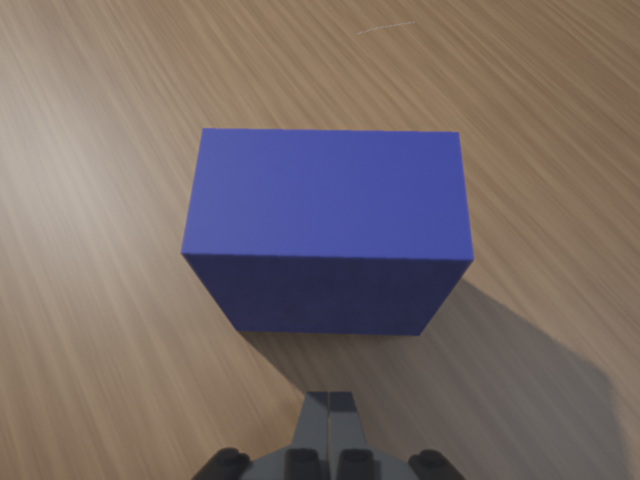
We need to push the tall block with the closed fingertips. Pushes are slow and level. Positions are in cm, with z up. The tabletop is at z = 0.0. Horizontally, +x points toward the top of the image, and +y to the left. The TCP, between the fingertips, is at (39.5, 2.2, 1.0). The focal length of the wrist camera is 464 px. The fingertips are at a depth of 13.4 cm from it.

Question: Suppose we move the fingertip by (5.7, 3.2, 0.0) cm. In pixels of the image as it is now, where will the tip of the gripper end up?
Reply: (234, 246)

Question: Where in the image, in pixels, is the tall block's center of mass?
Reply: (328, 248)

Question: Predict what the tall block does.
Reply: It slides, and turns clockwise by about 45° (seen from above).
